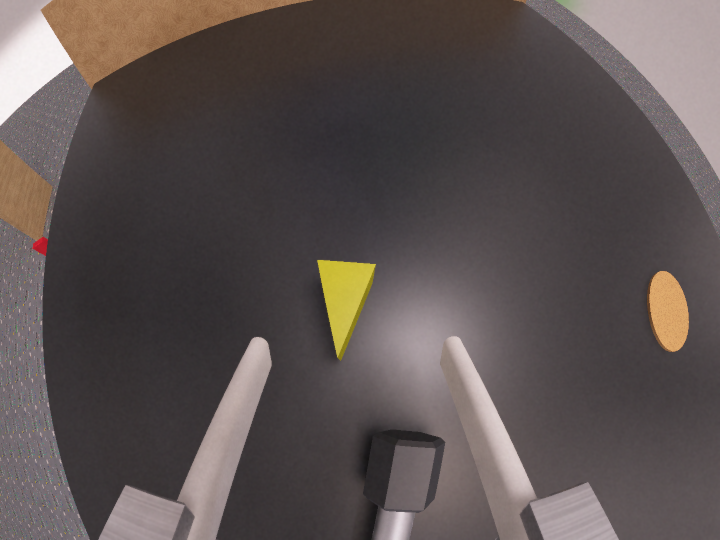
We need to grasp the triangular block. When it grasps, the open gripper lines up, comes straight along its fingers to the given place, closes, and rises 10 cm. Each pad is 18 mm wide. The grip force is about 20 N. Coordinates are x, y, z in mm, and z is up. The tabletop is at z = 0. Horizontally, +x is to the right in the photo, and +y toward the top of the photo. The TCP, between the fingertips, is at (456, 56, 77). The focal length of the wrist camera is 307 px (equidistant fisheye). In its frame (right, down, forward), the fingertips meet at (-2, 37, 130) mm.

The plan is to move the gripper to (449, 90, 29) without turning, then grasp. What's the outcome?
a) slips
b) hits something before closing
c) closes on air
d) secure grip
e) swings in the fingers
d

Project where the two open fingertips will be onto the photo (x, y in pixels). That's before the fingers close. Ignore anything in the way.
(283, 303) and (406, 303)

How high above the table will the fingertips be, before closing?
29 mm
